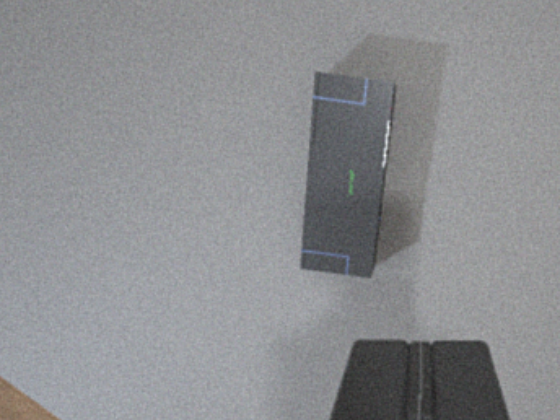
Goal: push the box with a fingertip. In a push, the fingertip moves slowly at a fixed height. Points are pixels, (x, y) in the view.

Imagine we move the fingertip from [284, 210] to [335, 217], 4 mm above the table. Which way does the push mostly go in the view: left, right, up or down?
right

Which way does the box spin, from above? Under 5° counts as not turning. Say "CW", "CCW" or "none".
CCW
